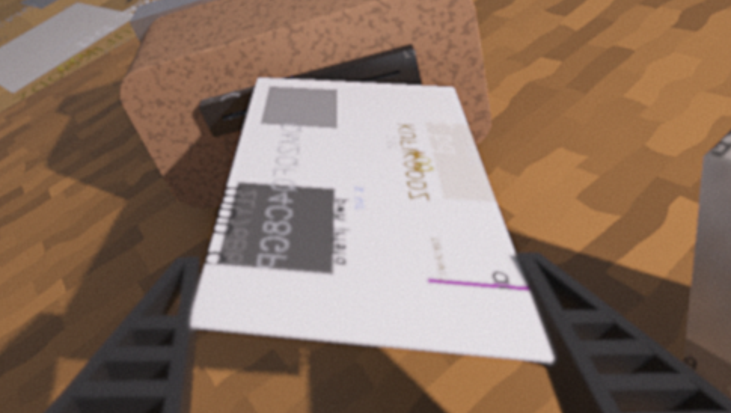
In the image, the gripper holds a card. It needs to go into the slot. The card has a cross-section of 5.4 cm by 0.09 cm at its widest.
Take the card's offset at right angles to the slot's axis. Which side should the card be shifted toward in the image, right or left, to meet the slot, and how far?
Left, 13.5 mm
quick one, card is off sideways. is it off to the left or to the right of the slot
to the right
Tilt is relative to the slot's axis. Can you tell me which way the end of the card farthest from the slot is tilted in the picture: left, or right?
Left
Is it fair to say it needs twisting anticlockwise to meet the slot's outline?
Yes
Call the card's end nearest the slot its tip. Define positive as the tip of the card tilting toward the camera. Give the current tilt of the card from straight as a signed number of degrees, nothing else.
-5
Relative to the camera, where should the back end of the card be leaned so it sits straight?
Away from the camera
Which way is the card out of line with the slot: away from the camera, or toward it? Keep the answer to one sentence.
It is out of line toward the camera.
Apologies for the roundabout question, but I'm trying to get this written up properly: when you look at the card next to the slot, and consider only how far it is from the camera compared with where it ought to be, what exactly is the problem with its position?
It's too close to the camera
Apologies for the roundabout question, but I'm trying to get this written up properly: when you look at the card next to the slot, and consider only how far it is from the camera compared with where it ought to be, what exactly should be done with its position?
Move it farther from the camera
